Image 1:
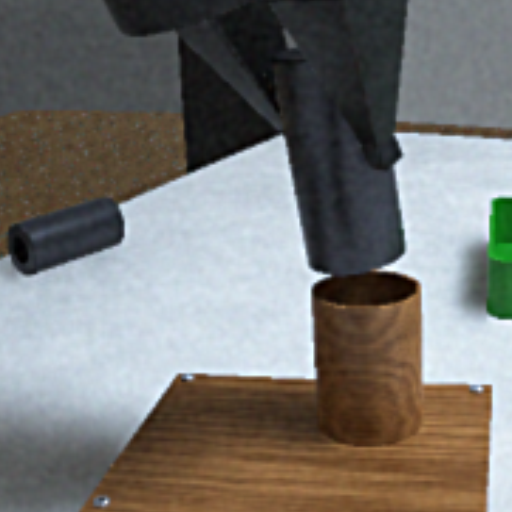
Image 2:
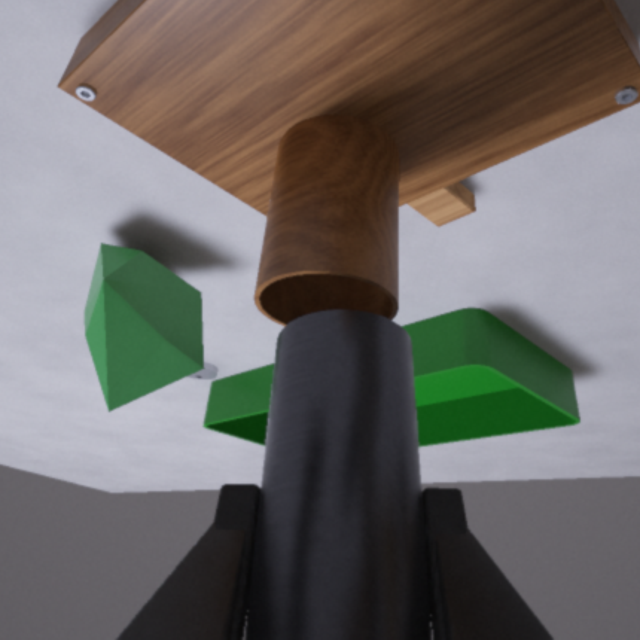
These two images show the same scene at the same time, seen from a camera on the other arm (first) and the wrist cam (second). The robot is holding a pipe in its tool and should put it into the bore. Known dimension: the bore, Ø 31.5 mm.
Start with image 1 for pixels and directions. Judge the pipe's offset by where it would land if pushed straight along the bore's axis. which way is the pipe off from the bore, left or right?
left

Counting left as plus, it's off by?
3 mm

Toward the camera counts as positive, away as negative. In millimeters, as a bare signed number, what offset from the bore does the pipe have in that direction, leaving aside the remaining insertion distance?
-4

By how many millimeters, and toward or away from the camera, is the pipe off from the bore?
4 mm away from the camera.

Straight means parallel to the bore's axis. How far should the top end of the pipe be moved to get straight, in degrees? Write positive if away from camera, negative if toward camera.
+2.8°

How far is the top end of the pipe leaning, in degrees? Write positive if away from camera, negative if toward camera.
-2.8°

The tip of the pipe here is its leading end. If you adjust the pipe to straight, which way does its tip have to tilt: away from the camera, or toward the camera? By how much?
Toward the camera, 2.8 degrees

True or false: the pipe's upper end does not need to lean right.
false
